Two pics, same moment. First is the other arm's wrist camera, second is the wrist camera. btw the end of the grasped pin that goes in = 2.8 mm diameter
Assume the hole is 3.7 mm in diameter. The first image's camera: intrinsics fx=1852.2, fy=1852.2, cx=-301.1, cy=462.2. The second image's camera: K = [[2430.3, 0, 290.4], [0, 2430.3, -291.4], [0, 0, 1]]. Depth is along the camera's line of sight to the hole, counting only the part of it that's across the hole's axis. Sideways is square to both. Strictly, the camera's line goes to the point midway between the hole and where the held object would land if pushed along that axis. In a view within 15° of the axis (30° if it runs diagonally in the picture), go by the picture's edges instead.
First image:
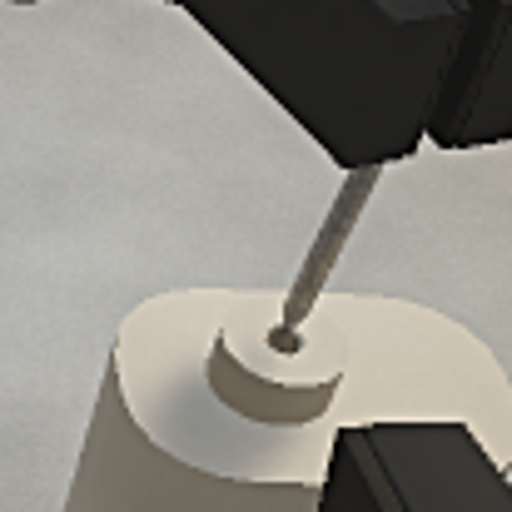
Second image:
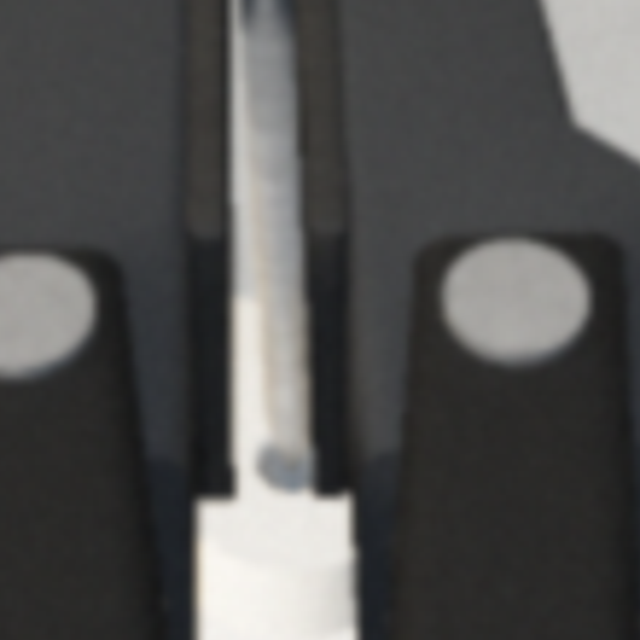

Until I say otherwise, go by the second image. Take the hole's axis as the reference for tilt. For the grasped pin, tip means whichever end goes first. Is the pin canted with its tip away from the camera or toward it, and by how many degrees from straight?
Tip toward the camera, 4°

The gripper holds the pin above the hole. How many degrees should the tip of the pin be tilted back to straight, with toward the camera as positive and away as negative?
-4°

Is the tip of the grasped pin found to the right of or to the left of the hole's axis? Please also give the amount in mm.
0.0 mm

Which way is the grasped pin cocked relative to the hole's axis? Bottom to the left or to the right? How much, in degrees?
Right, 1°
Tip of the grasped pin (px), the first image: (283,335)
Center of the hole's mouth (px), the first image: (285,340)
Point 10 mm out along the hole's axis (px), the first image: (312,269)
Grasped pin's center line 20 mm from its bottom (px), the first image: (352,197)
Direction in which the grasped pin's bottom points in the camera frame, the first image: [-0.09, 0.62, 0.78]
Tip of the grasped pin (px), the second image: (292,468)
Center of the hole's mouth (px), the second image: (293,461)
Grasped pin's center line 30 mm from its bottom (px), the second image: (269,25)
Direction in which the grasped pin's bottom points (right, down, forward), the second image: [0.04, 0.85, 0.52]
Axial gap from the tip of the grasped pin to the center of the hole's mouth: 0.2 mm
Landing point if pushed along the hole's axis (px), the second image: (292,470)
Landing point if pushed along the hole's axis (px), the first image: (282,336)
